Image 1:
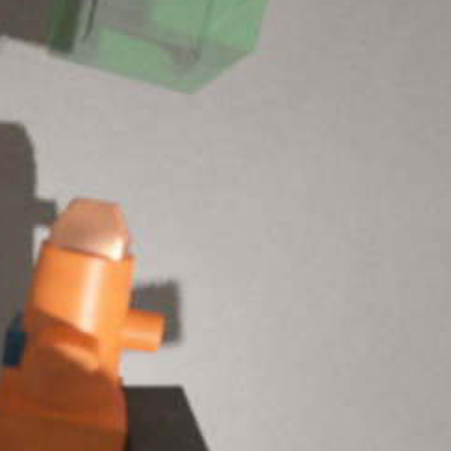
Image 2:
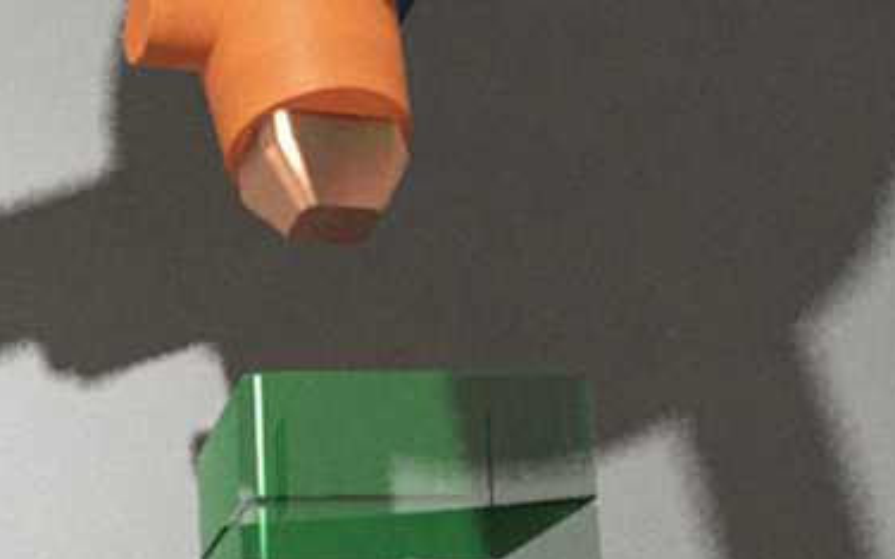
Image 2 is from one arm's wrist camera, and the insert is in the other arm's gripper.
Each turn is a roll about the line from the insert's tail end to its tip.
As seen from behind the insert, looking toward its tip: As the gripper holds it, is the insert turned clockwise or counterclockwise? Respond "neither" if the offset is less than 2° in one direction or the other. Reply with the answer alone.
counterclockwise
